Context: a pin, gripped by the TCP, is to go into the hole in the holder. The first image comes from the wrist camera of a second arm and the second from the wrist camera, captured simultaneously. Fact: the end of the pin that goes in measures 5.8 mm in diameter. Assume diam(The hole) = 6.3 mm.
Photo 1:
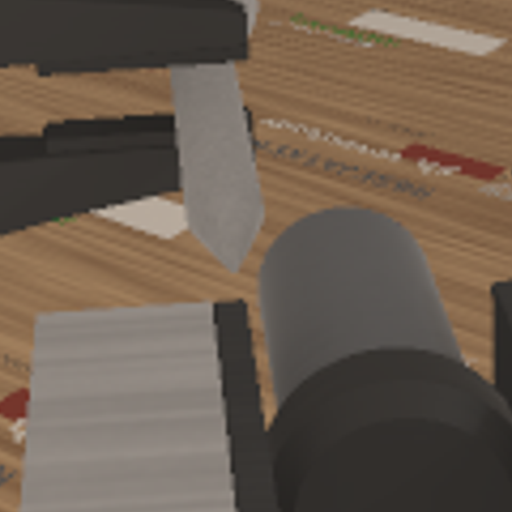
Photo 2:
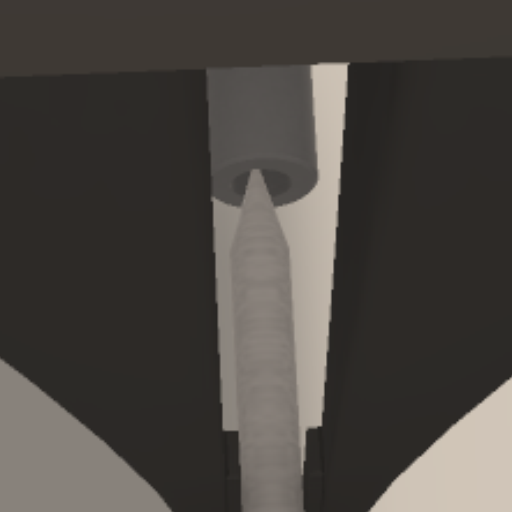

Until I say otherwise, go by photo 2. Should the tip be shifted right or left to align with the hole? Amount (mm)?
1 mm right
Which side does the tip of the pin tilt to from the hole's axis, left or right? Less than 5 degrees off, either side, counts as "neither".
neither
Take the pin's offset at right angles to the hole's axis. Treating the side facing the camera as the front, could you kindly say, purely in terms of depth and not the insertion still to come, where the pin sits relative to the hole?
In front of it
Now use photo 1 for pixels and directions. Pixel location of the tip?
(233, 266)
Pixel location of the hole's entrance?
(342, 283)
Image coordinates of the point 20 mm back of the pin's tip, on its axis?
(215, 152)
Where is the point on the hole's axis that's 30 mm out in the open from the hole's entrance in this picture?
(298, 118)
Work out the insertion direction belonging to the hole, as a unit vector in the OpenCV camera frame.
[0.00, 0.27, -0.96]
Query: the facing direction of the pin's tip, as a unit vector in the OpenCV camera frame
[0.01, 0.27, -0.96]
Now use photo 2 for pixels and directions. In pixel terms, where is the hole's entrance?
(261, 184)
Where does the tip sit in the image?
(255, 170)
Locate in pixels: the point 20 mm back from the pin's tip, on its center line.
(265, 359)
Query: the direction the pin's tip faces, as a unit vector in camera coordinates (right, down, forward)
[-0.05, -0.95, 0.30]
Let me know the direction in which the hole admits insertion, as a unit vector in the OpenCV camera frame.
[-0.05, -0.96, 0.29]
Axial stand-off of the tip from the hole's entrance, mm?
2 mm
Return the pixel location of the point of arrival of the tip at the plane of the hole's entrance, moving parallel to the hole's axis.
(254, 150)
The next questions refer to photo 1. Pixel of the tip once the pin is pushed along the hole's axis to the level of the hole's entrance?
(235, 281)
